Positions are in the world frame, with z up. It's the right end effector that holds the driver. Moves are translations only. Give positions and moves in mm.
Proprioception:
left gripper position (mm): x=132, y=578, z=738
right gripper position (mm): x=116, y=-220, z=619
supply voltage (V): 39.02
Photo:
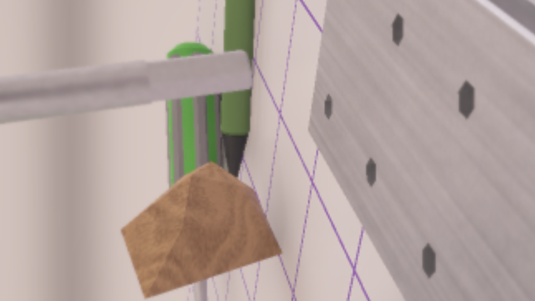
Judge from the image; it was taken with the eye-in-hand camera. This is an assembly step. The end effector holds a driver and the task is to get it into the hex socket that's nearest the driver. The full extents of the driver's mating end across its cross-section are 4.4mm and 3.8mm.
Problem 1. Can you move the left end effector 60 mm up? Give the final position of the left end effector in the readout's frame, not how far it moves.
x=132, y=578, z=798
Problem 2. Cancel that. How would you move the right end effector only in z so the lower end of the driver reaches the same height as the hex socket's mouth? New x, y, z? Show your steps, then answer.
Now at x=116, y=-220, z=619
Move by x=0, y=0, z=-27
x: 116 + 0 = 116
y: -220 + 0 = -220
z: 619 - 27 = 592
=> x=116, y=-220, z=592
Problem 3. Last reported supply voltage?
39.02 V
